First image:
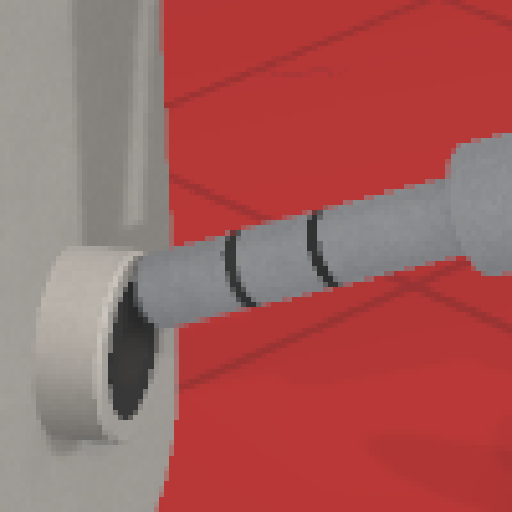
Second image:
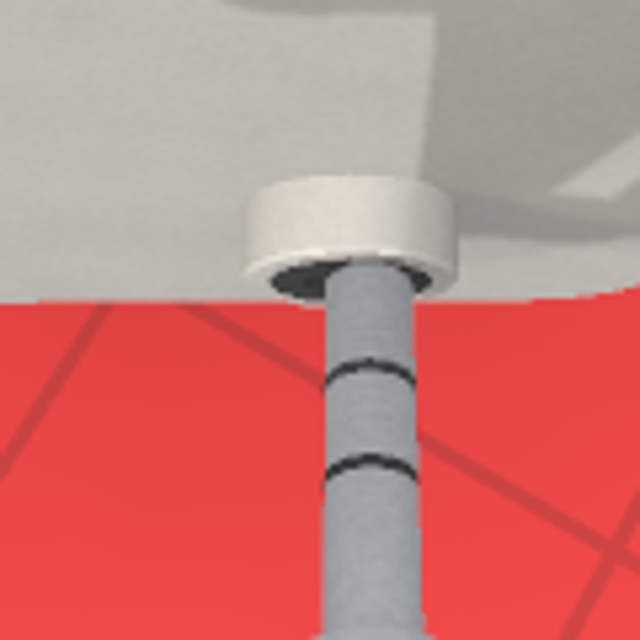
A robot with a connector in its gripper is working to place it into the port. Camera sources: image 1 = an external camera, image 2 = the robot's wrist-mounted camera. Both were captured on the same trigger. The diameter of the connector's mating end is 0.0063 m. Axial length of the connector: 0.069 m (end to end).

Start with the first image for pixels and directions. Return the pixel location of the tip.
(145, 294)
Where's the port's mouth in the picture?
(132, 347)
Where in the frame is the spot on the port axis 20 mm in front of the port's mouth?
(366, 373)
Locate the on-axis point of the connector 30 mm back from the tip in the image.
(477, 210)
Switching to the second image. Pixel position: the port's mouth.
(350, 282)
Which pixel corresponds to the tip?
(368, 278)
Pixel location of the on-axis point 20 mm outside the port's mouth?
(352, 557)
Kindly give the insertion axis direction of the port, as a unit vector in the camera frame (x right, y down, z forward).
[0.01, -0.92, 0.39]
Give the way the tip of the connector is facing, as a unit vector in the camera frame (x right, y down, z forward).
[0.02, -0.73, 0.69]
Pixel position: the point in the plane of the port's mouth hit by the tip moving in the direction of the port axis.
(368, 265)
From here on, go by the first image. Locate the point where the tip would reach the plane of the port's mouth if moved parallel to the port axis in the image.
(135, 293)
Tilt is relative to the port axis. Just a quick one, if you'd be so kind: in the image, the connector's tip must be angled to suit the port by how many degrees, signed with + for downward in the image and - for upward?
-18°
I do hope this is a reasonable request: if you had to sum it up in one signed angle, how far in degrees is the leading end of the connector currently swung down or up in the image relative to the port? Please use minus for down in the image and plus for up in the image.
-18°
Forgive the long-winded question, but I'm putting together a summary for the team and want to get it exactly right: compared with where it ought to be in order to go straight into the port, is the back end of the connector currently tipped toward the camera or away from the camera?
Toward
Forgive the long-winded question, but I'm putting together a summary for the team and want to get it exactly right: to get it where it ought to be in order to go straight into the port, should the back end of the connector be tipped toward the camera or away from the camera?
Away
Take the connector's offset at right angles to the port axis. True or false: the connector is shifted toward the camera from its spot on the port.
True
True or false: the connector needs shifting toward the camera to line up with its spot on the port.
False
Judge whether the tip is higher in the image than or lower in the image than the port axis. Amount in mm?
higher, 5 mm
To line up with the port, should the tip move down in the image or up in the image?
down
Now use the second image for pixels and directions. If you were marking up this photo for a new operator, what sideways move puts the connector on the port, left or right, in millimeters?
Left, 1 mm
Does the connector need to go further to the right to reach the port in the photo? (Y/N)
N
